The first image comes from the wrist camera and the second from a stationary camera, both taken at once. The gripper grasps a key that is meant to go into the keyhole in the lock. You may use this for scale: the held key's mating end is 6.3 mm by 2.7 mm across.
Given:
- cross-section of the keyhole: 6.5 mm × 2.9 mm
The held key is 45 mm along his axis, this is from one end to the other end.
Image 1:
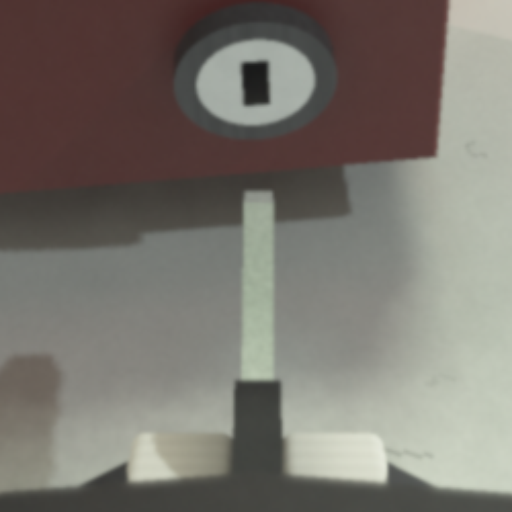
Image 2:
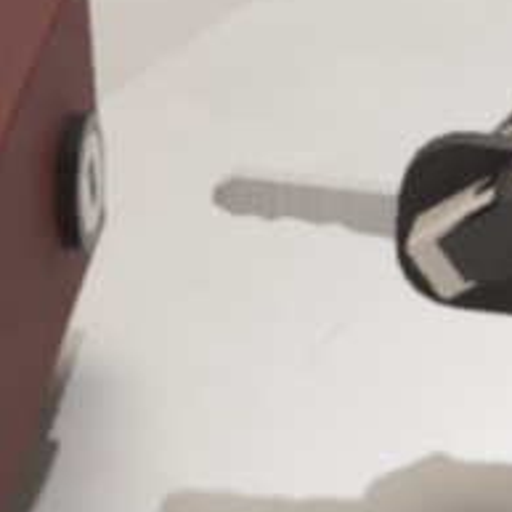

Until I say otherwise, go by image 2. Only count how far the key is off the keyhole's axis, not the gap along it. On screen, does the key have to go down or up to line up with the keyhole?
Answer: Up
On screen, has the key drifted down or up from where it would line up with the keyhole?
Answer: Down
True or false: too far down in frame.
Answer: True
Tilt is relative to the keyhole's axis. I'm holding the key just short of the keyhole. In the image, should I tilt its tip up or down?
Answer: Down
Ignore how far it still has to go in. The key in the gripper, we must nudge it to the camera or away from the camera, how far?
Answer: Away from the camera, 1 mm.
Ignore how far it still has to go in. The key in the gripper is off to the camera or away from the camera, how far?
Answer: To the camera, 1 mm.
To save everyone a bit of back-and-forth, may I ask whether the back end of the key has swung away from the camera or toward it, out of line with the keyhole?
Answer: Toward
